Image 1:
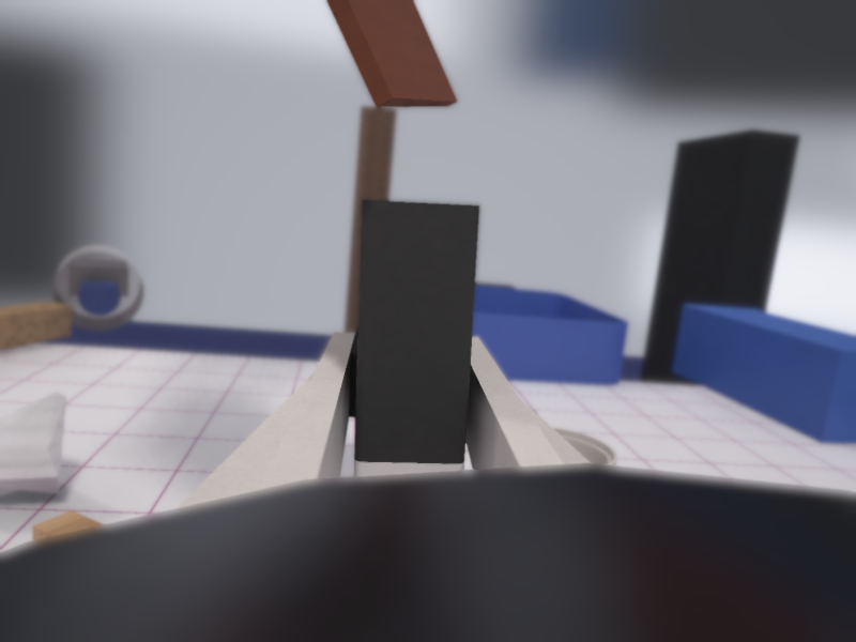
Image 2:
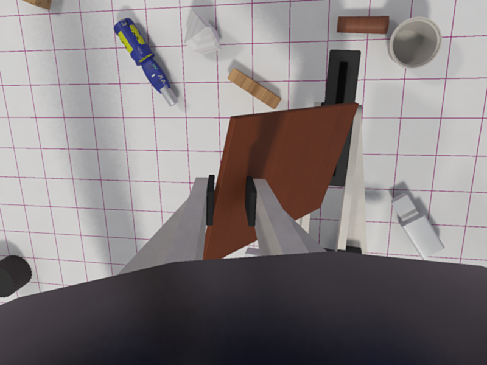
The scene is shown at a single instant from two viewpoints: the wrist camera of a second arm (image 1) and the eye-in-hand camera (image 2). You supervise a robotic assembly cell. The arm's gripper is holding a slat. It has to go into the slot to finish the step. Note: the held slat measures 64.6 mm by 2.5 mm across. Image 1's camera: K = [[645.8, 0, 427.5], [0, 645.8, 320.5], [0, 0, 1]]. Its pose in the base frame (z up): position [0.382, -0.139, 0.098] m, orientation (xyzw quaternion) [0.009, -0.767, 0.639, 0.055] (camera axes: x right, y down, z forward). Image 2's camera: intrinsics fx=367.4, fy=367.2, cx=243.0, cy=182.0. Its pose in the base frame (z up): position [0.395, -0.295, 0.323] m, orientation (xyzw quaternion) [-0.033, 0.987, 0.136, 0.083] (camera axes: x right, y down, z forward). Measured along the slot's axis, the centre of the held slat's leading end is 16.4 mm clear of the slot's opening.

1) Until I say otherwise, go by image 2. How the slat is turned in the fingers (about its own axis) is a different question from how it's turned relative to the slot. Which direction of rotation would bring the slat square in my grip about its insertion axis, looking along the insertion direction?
Counterclockwise
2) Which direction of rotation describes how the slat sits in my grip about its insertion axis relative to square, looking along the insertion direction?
Clockwise
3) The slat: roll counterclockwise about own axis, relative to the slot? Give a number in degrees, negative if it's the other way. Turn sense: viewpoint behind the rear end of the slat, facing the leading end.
-14.6
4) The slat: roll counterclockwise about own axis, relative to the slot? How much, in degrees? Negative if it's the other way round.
-14.6
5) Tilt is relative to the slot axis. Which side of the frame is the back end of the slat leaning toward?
Left
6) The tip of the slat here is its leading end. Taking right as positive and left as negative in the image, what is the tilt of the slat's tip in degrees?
28.0°
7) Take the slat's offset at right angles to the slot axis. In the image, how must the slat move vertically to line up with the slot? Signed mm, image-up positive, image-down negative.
+19 mm
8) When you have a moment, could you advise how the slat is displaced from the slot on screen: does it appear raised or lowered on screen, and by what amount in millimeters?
Lowered, 19 mm
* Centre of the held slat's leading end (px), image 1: (428, 104)
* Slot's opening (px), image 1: (412, 201)
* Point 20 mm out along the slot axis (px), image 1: (416, 99)
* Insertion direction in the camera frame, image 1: [-0.05, 0.98, 0.18]
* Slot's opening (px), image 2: (337, 121)
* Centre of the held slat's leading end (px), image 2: (336, 158)
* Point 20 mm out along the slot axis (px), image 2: (338, 124)
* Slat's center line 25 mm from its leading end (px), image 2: (313, 166)
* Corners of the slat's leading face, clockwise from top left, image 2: (355, 102), (359, 104), (320, 207), (317, 205)
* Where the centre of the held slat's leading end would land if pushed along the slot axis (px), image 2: (336, 153)
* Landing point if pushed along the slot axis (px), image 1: (423, 202)
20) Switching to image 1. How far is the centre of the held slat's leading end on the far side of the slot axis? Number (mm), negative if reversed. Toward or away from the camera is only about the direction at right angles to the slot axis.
-19
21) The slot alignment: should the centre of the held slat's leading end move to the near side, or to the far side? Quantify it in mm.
19 mm to the far side
